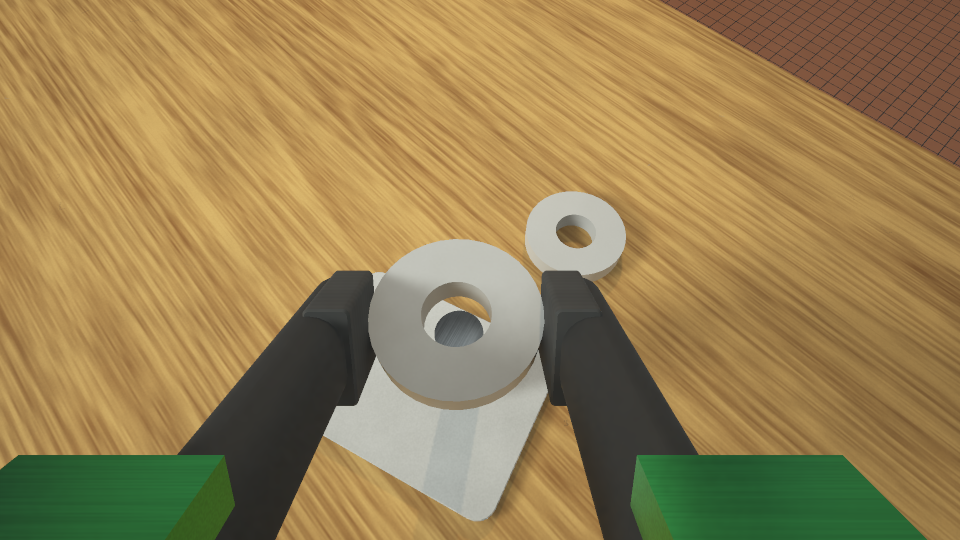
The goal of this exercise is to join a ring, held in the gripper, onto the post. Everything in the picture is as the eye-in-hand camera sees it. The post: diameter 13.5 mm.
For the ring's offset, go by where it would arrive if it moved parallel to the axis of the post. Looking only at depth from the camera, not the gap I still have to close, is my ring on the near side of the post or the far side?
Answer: It's on the near side.

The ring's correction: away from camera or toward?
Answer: Away from the camera.

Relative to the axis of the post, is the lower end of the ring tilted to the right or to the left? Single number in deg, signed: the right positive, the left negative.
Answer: 0
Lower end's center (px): (457, 326)
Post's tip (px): (458, 333)
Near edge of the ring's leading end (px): (466, 409)
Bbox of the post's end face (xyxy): [434, 310, 483, 356]
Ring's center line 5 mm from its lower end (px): (456, 319)
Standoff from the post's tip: 8.4 mm
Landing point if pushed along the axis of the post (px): (458, 338)
